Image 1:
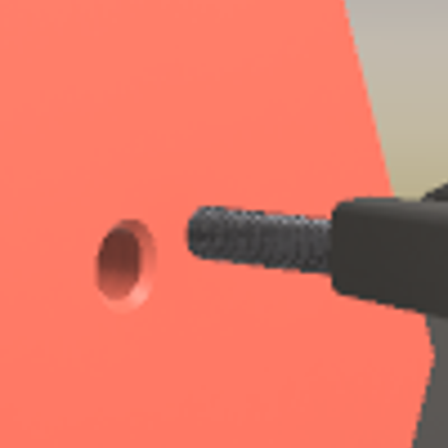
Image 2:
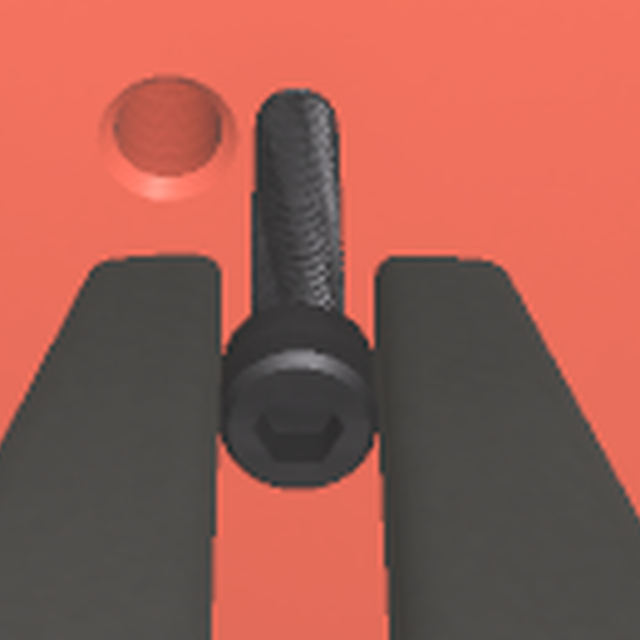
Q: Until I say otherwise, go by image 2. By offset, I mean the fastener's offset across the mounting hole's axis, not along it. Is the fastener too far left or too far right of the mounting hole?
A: right
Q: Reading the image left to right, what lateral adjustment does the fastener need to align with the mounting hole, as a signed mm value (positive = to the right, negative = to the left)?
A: -6.0 mm
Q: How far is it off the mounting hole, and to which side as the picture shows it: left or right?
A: 6.0 mm to the right
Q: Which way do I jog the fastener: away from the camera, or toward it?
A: away
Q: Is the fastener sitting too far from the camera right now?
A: No
